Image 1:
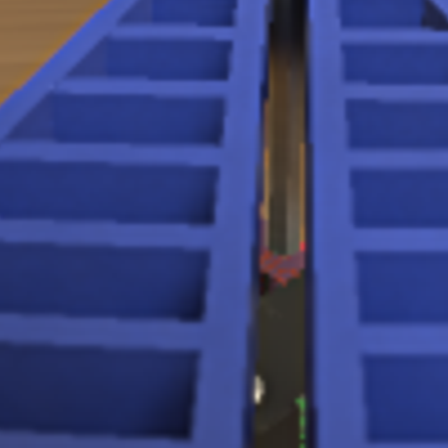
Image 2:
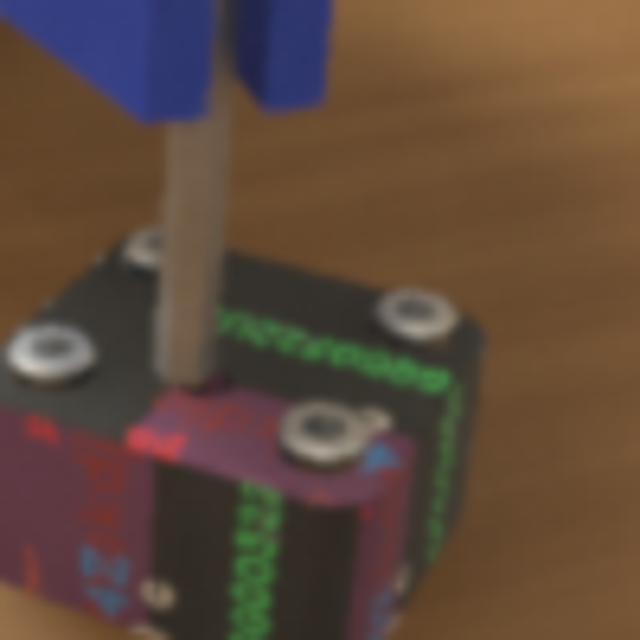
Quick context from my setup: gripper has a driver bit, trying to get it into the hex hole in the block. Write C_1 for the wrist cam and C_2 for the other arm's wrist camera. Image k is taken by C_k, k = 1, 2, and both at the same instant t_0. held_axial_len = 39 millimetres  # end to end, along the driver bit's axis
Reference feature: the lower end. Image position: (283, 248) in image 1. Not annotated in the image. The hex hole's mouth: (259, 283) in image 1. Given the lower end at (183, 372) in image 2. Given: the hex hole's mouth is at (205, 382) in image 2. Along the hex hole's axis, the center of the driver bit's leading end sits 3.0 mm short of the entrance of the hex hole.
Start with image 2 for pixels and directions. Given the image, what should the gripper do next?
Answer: Swing the driver bit's rear end 4 degrees away from the camera, pivoting on its lower end. Roll it 22 degrees clockwise, as seen from its rear end. Shift the driver bit 1.6 mm right and 3.5 mm away from the camera. Then guide it straight in.
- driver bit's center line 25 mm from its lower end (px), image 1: (287, 52)
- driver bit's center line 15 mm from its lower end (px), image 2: (196, 190)
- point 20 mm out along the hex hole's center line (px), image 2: (215, 134)
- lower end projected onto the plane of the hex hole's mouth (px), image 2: (182, 408)
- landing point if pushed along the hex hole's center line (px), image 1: (283, 268)
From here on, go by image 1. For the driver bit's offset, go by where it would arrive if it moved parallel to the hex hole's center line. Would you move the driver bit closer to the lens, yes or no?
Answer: Yes
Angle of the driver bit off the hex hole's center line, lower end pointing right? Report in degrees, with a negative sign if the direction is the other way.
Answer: 0
